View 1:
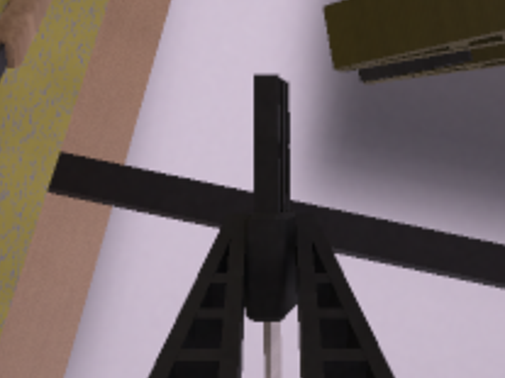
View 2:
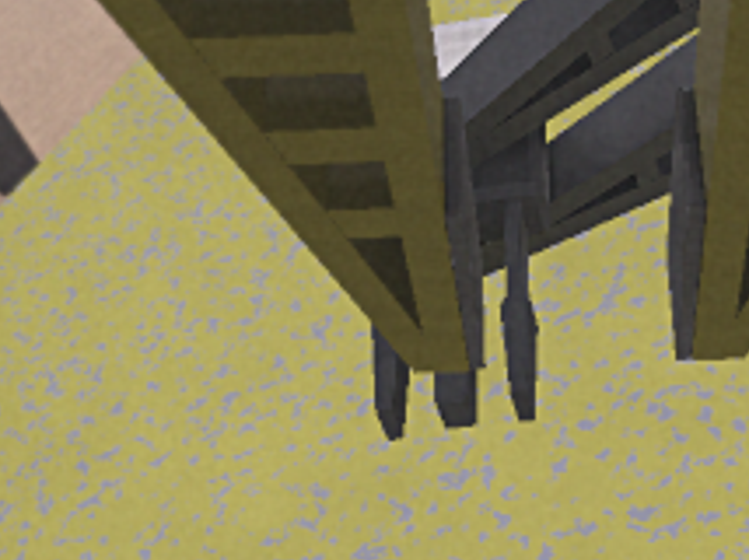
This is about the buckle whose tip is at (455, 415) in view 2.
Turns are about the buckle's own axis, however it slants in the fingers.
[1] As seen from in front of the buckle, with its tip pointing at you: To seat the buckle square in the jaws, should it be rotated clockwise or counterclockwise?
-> counterclockwise
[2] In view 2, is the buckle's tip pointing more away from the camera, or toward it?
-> toward
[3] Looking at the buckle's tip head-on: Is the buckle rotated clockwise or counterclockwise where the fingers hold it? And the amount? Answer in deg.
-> 9° clockwise
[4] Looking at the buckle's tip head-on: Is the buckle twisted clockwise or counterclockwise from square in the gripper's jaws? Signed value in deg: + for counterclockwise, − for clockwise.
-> -9
